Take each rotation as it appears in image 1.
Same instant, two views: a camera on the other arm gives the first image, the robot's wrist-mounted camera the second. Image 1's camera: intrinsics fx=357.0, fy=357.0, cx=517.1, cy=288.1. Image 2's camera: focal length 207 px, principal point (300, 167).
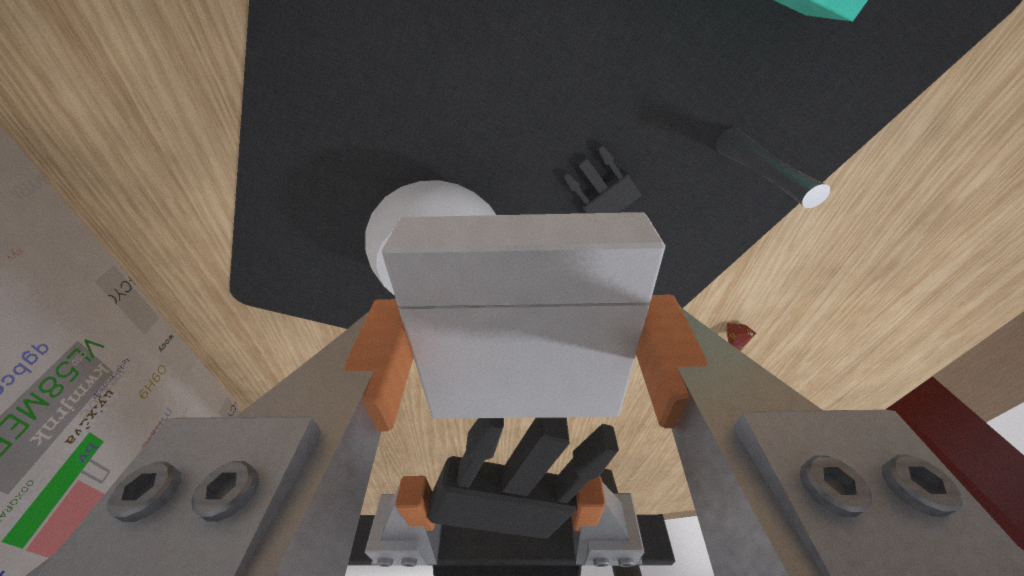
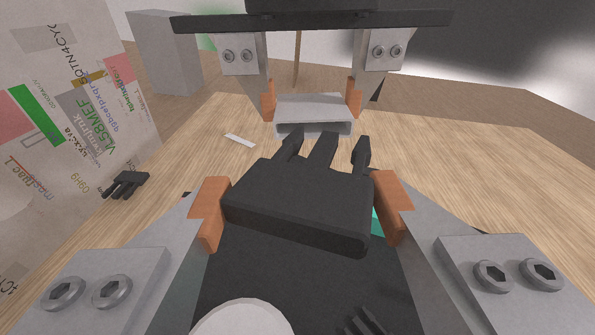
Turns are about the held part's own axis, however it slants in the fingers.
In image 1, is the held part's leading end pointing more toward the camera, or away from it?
Toward
